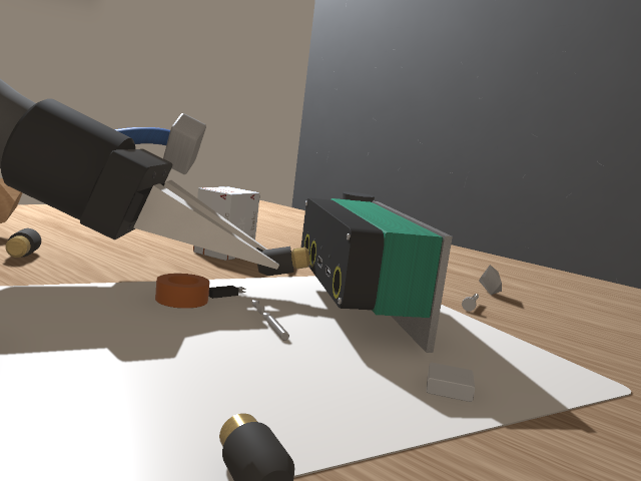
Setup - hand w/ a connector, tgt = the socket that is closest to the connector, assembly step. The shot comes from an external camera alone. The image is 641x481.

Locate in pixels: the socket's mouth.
(313, 253)

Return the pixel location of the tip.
(309, 256)

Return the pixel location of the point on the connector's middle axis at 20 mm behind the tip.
(284, 260)

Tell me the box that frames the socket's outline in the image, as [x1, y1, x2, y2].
[310, 243, 315, 264]

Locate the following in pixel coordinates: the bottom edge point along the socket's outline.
(312, 264)

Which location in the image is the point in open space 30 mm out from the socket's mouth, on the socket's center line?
(276, 250)

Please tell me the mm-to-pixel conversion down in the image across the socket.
1.2

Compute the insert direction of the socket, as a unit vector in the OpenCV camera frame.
[0.97, 0.08, 0.22]

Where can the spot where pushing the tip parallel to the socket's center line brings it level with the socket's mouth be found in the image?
(312, 257)

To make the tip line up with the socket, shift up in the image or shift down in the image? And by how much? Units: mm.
2.8 mm up

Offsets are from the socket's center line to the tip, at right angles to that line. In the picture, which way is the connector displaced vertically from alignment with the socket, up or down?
Down

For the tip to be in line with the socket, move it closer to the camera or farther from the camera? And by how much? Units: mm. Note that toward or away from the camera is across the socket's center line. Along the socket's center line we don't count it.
Can't tell exactly from this view: somewhere between 12.0 mm closer and 4.0 mm farther. A closer look or another angle would help.

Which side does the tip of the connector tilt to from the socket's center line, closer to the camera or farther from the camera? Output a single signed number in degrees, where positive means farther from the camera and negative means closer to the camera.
-12

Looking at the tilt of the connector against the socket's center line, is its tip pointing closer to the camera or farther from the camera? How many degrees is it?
12 degrees closer

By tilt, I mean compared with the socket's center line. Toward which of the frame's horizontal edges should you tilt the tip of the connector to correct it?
Toward the bottom edge

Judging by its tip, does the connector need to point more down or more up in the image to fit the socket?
down
